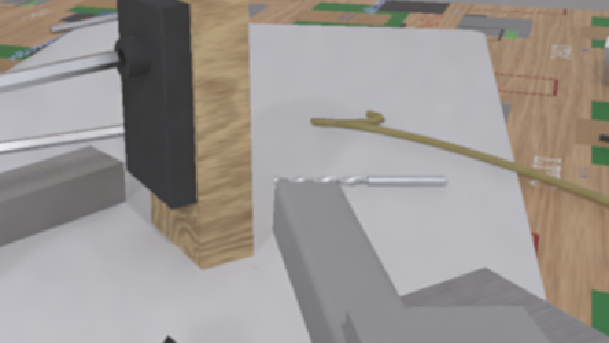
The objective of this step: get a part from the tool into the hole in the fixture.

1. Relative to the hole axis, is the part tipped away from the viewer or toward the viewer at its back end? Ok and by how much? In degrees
8° toward
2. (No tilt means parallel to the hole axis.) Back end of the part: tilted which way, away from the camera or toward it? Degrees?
Toward the camera, 8°
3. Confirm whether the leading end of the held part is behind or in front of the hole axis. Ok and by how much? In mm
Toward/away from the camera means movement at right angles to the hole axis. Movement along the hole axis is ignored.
1.2 mm behind
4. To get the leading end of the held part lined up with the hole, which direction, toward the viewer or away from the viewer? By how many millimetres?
1.2 mm toward
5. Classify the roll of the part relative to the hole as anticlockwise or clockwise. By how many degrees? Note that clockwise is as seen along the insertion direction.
Unclear from this view: somewhere between 13° clockwise and 21° anticlockwise. A closer look or another angle would help.
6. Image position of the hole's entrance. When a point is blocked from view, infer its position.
(121, 59)
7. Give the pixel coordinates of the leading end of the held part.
(115, 58)
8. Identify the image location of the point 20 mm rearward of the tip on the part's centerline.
(59, 70)
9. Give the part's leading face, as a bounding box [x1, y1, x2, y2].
[110, 50, 119, 67]
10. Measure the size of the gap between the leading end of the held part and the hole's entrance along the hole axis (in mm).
1.7
